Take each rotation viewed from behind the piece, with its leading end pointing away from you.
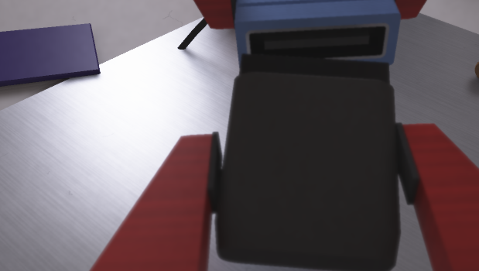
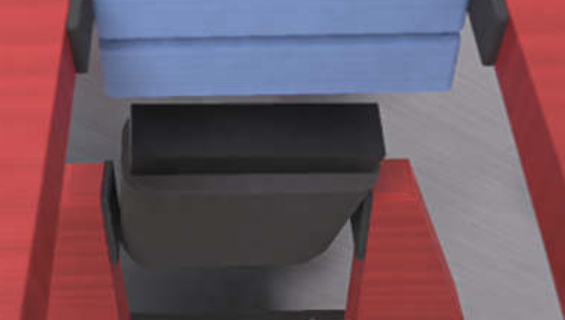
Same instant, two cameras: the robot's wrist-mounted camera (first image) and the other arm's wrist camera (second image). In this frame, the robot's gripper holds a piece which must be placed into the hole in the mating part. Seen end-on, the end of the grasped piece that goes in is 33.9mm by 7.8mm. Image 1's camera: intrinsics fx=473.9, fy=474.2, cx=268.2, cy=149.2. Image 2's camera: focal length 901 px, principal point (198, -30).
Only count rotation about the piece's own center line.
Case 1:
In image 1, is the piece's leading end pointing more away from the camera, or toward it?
away

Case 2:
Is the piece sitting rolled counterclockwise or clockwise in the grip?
clockwise

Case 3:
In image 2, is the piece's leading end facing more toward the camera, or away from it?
toward
